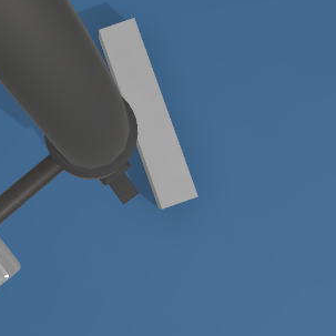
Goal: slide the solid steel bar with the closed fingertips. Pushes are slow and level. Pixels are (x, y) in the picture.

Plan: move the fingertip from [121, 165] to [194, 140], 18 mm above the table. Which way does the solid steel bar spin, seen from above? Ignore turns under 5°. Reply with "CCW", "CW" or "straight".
CCW
